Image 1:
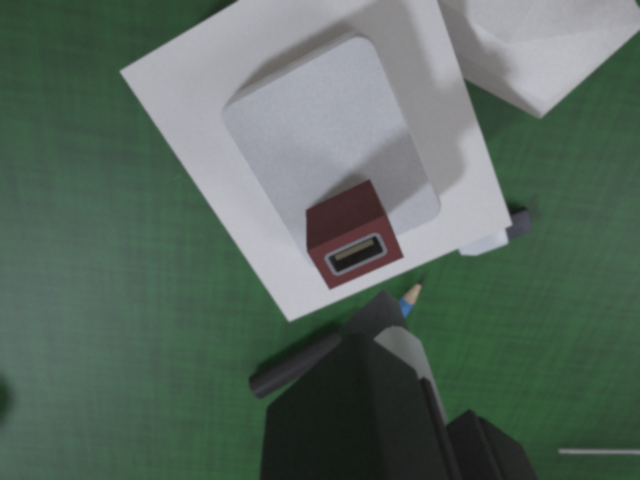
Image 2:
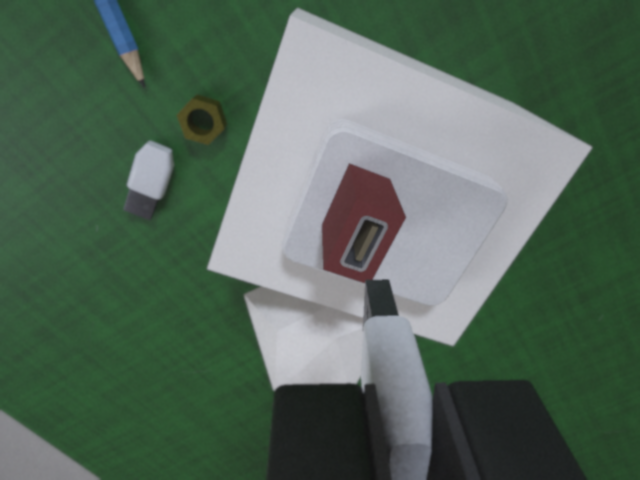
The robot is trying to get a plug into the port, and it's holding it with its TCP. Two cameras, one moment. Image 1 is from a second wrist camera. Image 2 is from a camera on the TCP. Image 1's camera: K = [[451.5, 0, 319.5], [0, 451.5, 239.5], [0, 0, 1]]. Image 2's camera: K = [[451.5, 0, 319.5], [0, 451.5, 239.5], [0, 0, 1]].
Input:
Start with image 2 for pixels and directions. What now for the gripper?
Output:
Twist the plug 21.9° clockwise, as seen from its rear end. Then guide it straight in.
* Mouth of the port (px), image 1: [355, 254]
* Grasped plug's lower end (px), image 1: [368, 314]
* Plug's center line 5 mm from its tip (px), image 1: [372, 331]
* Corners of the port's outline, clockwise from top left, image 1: [327, 257], [375, 235], [384, 251], [336, 273]
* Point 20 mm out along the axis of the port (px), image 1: [366, 304]
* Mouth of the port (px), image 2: [363, 244]
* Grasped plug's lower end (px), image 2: [375, 305]
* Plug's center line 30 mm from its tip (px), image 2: [403, 446]
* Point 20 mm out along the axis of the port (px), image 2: [373, 295]
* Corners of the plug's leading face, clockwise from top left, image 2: [365, 278], [389, 278], [385, 330], [362, 330]
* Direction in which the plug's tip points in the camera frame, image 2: [-0.01, -0.48, 0.88]
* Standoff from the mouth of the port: 23.2 mm
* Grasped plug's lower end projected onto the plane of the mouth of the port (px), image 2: [363, 244]
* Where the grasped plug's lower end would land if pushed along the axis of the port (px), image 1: [355, 254]
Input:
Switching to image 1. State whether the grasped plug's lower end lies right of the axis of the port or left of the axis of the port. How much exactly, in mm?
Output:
0.0 mm
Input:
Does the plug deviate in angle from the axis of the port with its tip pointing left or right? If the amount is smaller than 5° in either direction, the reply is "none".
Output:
none
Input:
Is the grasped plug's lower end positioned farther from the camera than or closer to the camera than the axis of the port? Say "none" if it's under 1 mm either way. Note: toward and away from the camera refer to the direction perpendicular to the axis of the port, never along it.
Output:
none
